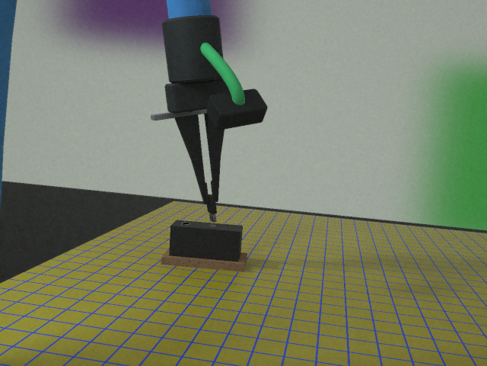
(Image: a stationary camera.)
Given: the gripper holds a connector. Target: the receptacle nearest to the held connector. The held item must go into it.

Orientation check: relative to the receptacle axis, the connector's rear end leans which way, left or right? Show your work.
Tip at (213, 220)
30 mm back along its center line: (210, 199)
If it were straight, that would be at (214, 198)
The difference has a component of 3.8 px left
At about 0.76 px/mm, that's 3.8 / 0.76 = 5.0 mm
Its rear end leans asin(5.0 / 30) = 10° that way, so its tip points right
=> left
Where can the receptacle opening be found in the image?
(212, 225)
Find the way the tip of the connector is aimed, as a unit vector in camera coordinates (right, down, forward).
[0.09, 0.97, 0.24]
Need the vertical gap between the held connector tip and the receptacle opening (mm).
6.2 mm
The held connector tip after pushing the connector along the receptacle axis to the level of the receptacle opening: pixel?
(212, 225)
